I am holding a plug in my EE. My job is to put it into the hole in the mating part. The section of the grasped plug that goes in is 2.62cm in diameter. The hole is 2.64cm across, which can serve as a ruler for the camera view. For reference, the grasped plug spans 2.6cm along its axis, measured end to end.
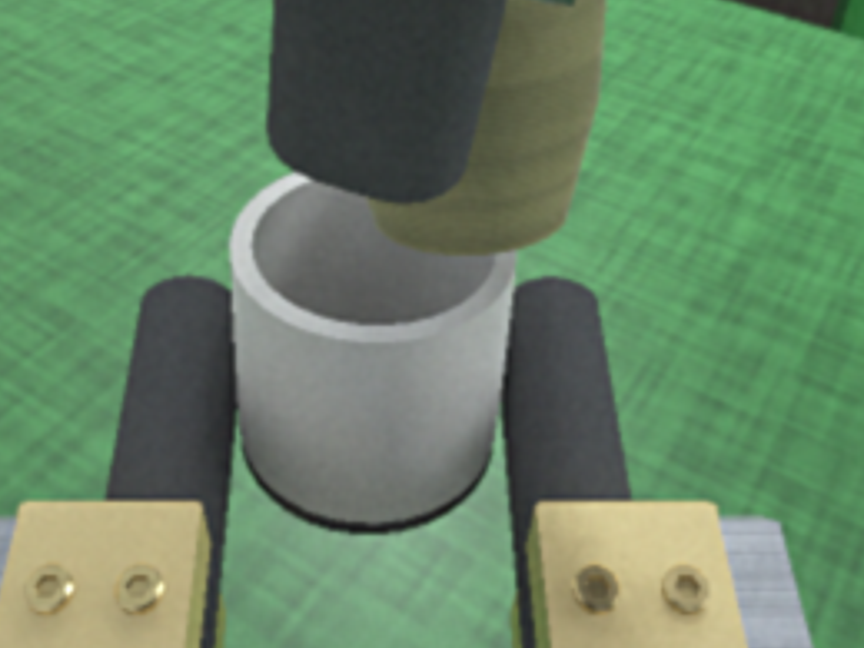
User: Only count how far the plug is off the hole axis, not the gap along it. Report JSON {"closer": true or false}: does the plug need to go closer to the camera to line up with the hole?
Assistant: {"closer": false}

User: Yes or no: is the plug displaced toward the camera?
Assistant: Yes

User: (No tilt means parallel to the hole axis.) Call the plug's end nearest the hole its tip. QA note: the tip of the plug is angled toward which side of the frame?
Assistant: Right

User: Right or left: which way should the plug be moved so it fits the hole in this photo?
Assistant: left

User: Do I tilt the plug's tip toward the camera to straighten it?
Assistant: No.

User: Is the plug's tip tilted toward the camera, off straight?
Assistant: Yes.

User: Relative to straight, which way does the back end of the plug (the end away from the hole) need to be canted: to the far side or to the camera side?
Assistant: Camera side
